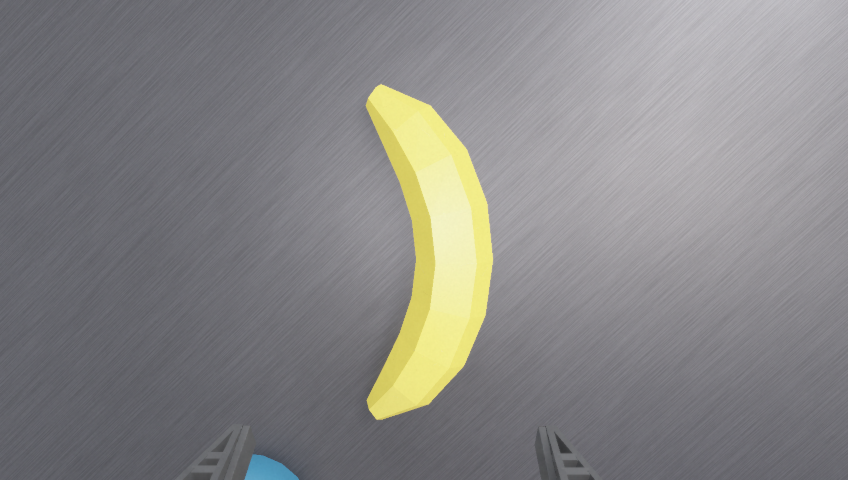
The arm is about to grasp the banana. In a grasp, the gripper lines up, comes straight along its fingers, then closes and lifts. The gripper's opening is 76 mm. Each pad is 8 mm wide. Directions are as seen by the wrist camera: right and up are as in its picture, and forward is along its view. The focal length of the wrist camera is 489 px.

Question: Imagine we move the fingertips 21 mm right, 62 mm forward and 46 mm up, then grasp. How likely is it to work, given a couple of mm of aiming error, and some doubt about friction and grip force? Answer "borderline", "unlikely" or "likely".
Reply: borderline
